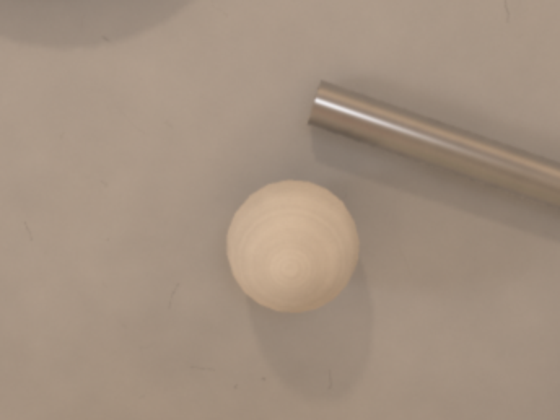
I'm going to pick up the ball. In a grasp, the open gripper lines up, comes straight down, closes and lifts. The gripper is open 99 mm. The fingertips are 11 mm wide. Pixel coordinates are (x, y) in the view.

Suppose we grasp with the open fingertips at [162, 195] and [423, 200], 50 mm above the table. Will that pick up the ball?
No
